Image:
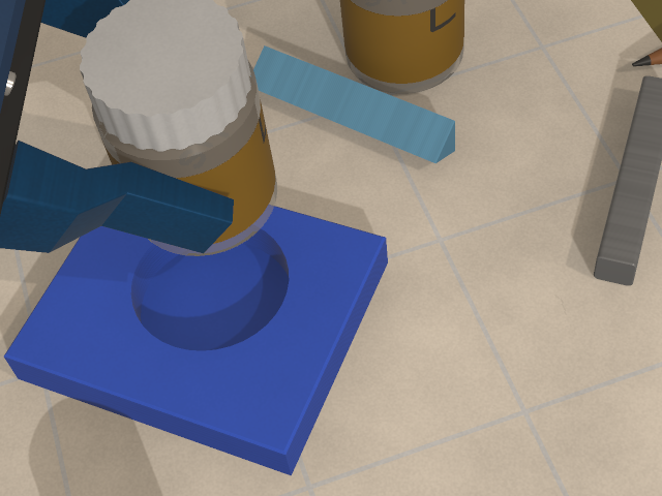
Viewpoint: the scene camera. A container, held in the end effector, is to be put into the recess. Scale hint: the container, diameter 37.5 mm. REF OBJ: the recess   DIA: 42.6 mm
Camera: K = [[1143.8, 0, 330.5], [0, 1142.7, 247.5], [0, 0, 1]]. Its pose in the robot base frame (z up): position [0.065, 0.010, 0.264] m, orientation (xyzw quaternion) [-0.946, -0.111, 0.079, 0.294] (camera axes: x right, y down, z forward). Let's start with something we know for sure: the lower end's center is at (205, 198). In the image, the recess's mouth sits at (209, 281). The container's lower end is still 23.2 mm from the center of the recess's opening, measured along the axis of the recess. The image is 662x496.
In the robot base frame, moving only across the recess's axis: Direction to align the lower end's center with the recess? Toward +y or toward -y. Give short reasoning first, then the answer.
Move to the right ≈ -5.1 mm, along [0.85, 0.53, 0.00]
Move further from the camera ≈ -9.1 mm, along [-0.53, 0.85, 0.00]
y: -5.1 × 0.53 + -9.1 × 0.85 = -10.4 mm
Answer: -y
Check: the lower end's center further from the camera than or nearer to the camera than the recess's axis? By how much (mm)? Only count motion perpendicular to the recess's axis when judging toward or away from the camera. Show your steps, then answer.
Lower end at (205, 198), recess at (209, 281)
Gap along the axis ≈ 23.2 mm
Pushed straight in, it lands at (220, 250)
Its miss has a component of 27.3 px further from the camera
Scale that way ≈ 3.01 px/mm
Offset = 27.3 / 3.01 = 9.1 mm
Answer: further, 9.1 mm
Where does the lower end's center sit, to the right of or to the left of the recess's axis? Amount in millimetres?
right, 5.1 mm
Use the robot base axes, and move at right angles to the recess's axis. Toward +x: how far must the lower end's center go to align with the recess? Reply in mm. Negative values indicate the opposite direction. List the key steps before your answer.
Move to the right ≈ -5.1 mm, along [0.85, 0.53, 0.00]
Move further from the camera ≈ -9.1 mm, along [-0.53, 0.85, 0.00]
x: -5.1 × 0.85 + -9.1 × -0.53 = 0.5 mm
Answer: 0.5
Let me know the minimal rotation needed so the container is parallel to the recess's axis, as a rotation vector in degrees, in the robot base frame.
[-2, -1, 0]
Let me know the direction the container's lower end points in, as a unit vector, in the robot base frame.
[-0.01, 0.04, -1.00]
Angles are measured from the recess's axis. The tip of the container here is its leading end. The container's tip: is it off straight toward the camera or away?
Away, by 3°.
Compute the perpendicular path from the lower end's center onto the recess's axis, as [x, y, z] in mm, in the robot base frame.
[0.5, -10.4, 0.0]
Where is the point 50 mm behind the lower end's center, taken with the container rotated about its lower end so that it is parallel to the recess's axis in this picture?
(166, 59)
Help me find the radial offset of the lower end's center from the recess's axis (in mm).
10.4 mm
